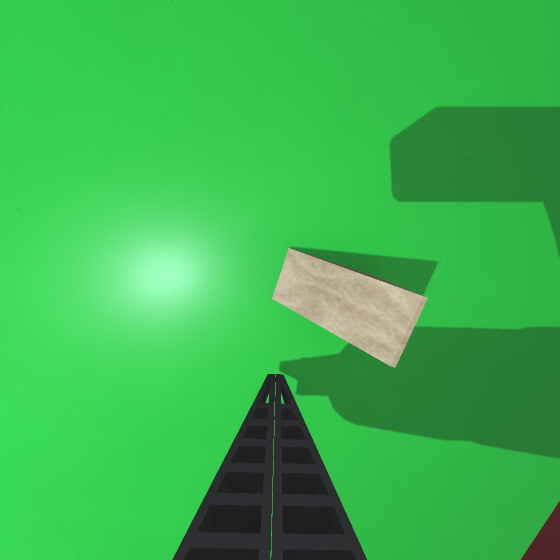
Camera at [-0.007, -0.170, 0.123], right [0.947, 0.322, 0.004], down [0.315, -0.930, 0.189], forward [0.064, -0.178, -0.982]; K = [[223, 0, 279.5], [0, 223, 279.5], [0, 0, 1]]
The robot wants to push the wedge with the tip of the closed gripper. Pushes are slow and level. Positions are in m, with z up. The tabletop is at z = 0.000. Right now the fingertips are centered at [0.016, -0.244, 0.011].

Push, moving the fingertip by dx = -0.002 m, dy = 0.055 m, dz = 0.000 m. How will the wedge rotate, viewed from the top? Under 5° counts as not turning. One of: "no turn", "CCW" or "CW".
CW

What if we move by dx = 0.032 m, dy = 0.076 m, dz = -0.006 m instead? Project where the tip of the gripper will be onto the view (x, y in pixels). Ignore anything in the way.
[378, 267]

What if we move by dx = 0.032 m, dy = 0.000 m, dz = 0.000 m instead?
[329, 394]

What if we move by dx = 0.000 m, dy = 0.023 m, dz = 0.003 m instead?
[289, 344]

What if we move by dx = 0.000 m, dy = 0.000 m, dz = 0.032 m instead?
[274, 426]
